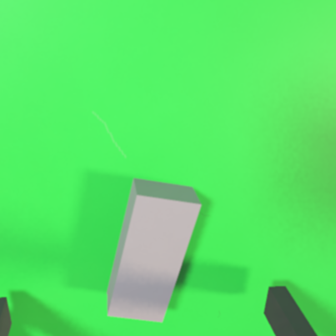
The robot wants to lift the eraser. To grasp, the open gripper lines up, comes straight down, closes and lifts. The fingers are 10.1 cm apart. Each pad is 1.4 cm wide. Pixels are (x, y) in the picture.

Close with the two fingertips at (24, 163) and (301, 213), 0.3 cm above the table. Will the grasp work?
Yes
